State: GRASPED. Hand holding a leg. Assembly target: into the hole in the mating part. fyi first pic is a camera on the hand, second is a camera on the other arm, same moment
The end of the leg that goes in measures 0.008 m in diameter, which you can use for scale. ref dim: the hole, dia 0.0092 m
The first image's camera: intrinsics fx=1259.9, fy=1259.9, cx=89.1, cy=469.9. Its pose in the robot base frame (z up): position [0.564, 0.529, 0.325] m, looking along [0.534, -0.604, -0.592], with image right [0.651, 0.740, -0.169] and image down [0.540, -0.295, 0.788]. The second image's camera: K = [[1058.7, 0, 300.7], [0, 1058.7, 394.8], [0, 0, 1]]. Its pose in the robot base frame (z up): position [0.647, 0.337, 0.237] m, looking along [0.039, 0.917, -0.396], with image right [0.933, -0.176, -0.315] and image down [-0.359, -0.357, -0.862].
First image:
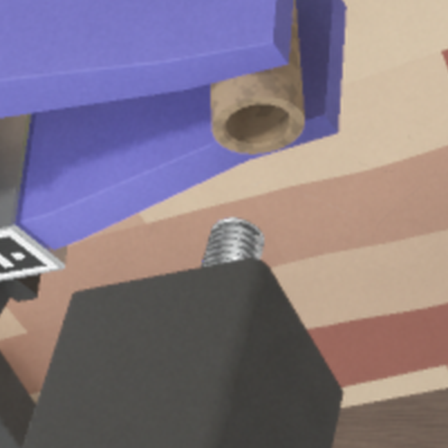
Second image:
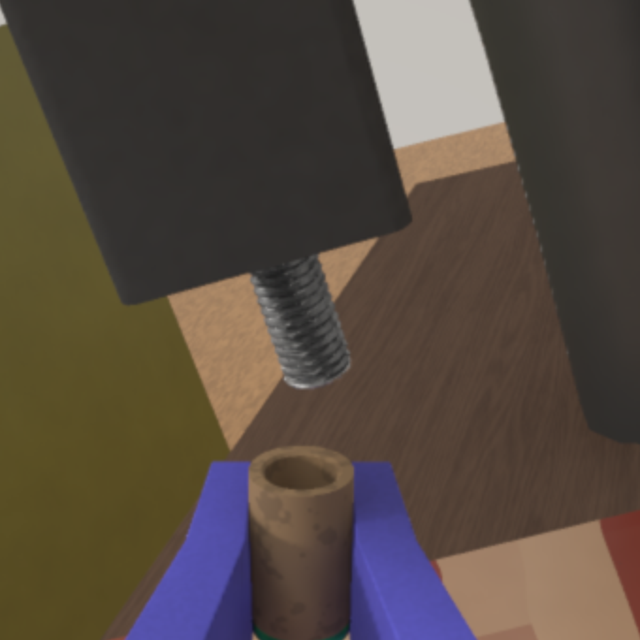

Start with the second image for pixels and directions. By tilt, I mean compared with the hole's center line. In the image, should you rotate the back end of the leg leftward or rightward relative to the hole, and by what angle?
Rightward, 16°
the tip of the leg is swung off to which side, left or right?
right
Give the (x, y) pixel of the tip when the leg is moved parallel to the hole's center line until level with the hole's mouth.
(317, 489)
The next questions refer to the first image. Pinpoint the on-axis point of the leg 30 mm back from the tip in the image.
(192, 406)
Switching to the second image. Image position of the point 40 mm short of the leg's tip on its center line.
(201, 19)
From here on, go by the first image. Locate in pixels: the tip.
(237, 236)
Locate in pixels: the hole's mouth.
(258, 126)
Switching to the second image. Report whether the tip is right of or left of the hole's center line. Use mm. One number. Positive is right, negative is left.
2.0
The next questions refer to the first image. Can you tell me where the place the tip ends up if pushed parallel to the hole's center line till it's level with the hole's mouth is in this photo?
(233, 144)
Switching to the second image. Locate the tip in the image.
(318, 371)
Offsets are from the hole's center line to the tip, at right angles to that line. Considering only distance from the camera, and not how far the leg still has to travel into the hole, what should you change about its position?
Move it farther from the camera
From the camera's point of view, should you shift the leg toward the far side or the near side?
The far side
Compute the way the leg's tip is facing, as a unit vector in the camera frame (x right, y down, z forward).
[0.28, 0.81, 0.51]
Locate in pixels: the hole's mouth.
(301, 469)
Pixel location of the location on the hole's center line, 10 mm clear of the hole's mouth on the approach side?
(301, 395)
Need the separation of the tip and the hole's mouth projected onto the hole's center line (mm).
15.3 mm
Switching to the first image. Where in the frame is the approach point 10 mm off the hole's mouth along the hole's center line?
(261, 186)
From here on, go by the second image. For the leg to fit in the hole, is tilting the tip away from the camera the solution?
No
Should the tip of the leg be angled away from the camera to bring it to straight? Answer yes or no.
no
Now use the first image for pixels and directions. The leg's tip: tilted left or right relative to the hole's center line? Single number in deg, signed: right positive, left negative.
13
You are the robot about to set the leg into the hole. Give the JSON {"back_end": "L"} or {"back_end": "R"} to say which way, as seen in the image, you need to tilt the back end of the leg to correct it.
{"back_end": "R"}
